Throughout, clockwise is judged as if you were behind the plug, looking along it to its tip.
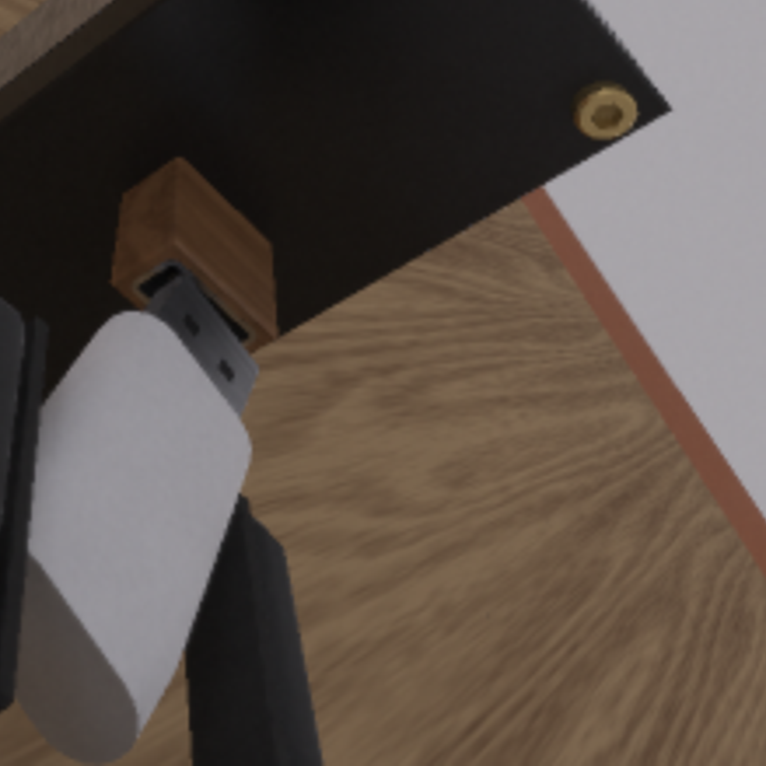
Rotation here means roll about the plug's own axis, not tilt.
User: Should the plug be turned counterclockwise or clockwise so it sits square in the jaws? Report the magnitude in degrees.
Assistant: clockwise, 3°
